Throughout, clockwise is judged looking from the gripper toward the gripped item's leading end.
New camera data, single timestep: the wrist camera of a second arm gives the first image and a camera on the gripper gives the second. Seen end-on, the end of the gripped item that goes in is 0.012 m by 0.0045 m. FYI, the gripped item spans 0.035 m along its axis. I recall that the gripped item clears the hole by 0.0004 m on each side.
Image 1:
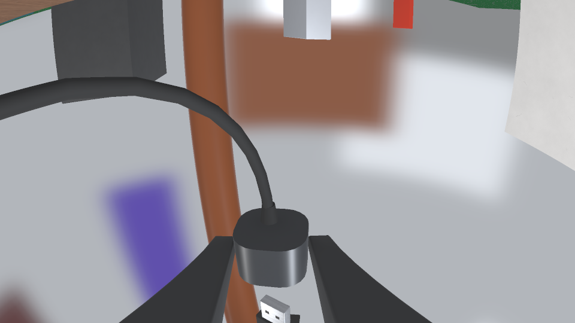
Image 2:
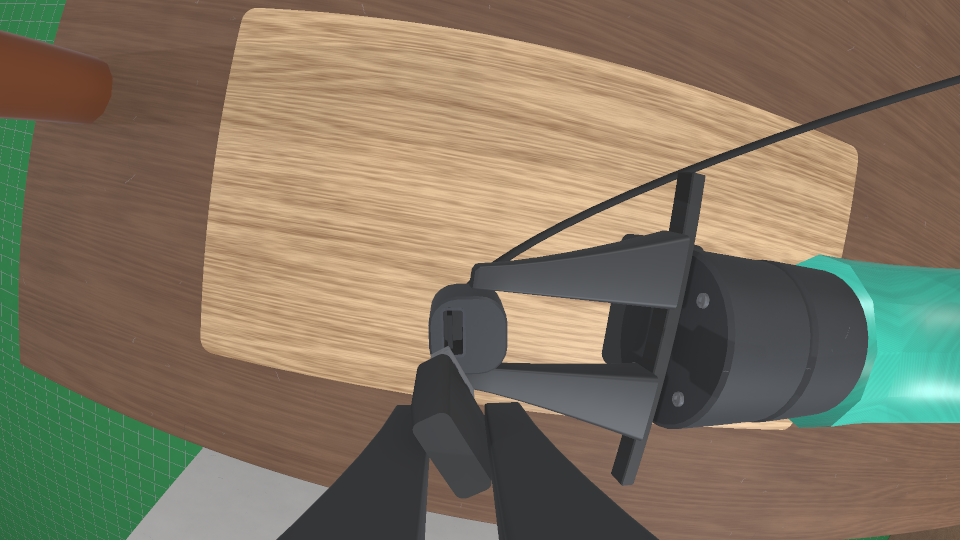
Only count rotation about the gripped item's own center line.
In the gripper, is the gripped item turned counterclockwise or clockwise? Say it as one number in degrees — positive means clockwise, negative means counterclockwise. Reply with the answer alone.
-27
